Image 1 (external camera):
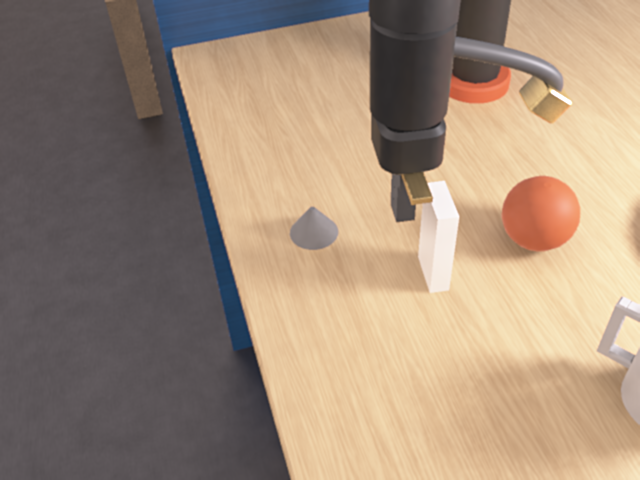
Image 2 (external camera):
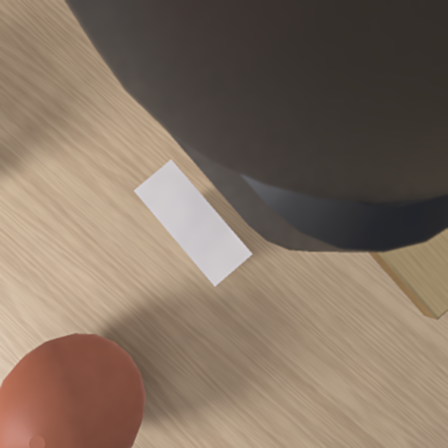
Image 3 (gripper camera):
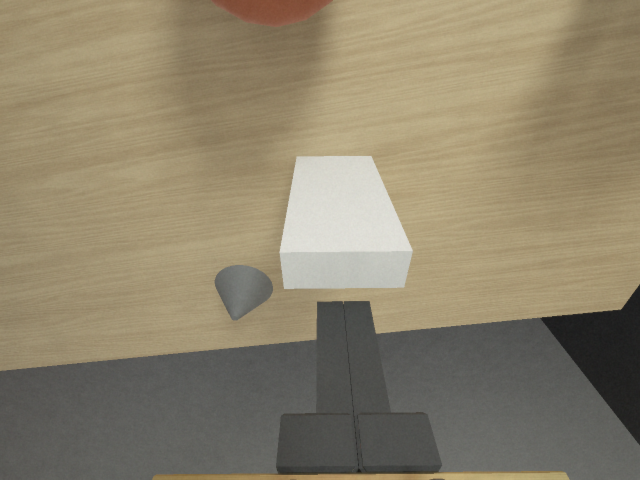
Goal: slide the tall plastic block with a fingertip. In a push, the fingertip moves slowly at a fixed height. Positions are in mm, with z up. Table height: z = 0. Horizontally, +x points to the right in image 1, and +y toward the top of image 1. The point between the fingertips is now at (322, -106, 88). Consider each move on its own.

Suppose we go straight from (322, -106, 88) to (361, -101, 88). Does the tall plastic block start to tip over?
Yes

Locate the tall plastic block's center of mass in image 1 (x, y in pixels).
(437, 238)

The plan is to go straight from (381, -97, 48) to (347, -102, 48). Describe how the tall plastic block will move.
It starts to tip over.
